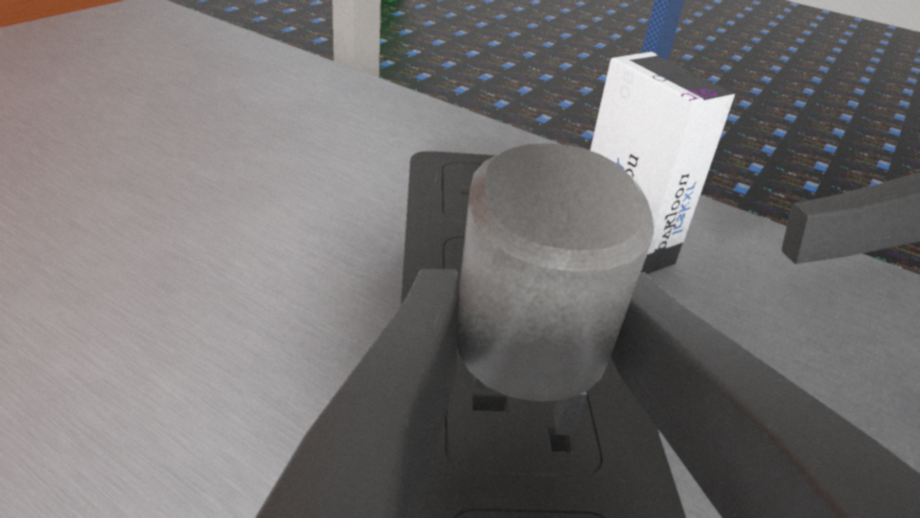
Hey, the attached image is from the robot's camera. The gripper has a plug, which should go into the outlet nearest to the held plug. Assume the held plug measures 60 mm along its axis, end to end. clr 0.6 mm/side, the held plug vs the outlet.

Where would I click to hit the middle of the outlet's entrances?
[518, 403]
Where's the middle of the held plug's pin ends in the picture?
[520, 384]
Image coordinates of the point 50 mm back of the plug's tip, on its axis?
[554, 231]
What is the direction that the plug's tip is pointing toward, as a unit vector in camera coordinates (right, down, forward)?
[-0.08, 0.73, 0.68]
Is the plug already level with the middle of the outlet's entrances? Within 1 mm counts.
no
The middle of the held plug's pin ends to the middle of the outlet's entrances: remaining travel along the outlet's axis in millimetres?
12.0 mm
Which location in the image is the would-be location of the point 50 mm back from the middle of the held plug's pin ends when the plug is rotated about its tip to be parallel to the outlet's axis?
[554, 215]
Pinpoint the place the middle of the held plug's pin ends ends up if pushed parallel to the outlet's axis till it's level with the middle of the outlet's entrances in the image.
[513, 416]
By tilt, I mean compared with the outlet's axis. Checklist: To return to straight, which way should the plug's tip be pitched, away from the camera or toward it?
The tip should be pitched 6° toward the camera.
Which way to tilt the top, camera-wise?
Away from the camera.
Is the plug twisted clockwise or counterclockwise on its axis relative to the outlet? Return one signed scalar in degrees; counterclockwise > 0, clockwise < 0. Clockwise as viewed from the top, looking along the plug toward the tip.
-1
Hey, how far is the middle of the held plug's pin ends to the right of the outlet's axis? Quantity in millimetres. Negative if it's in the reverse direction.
-0.6
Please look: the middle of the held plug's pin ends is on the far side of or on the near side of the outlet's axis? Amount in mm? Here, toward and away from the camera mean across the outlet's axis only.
near side, 4.7 mm
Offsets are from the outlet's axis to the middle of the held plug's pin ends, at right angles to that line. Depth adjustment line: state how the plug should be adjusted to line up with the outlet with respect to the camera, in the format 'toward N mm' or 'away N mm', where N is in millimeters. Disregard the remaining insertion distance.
away 4.7 mm
